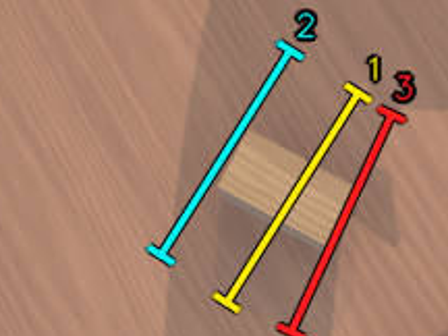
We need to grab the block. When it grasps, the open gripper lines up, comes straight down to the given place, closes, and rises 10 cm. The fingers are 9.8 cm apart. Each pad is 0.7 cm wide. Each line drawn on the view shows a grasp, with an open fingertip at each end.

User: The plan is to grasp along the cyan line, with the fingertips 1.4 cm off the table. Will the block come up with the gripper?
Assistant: No.
